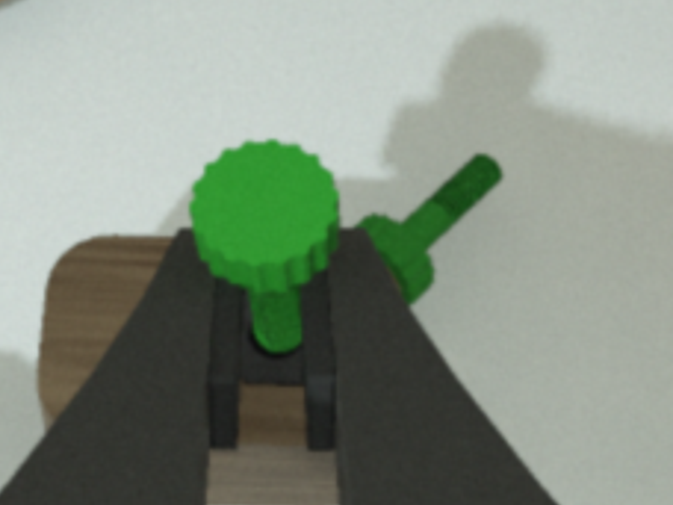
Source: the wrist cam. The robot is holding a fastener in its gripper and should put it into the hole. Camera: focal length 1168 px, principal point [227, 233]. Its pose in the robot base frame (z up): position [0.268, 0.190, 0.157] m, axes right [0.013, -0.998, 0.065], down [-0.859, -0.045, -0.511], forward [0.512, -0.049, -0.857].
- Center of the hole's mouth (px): [275, 333]
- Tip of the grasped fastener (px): [281, 328]
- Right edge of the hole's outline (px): [300, 339]
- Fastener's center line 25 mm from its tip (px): [265, 215]
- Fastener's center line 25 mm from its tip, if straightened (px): [307, 215]
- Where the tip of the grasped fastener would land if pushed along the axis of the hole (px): [272, 365]
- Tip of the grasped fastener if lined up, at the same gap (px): [284, 295]
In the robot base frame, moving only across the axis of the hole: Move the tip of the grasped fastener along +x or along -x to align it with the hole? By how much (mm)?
+x, 4 mm
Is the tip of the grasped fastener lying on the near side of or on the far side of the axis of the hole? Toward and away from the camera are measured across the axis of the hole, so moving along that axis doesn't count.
Near side
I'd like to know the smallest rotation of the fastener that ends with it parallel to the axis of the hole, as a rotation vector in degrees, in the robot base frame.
[9, 0, 0]
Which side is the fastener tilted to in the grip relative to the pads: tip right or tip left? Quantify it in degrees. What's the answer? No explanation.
Right, 4°
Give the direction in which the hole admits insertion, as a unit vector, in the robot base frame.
[0.00, 0.00, -1.00]
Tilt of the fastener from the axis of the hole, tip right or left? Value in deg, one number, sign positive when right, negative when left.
9
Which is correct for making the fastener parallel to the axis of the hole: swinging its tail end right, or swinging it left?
Right
